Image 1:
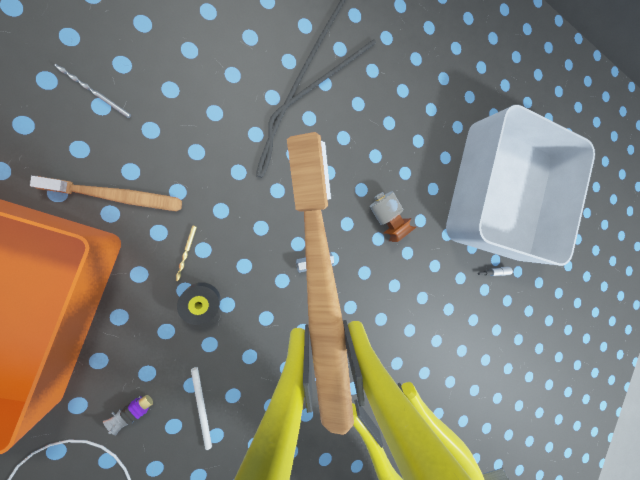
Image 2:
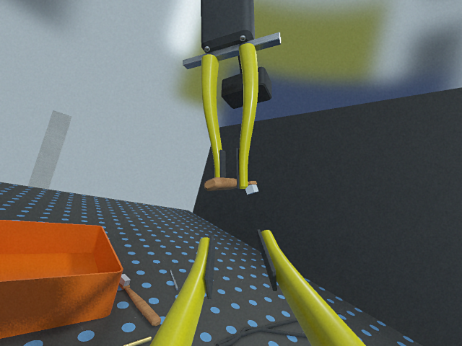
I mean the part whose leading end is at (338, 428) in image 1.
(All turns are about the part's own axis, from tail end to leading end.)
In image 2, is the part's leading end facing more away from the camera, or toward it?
Toward

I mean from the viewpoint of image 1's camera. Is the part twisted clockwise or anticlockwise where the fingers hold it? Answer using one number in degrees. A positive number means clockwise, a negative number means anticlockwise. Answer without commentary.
18
